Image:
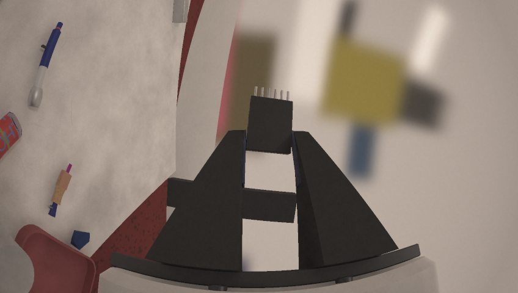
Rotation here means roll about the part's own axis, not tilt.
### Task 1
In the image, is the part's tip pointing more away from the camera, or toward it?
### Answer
Away

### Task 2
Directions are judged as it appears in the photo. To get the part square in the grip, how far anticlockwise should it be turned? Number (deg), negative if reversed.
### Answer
6
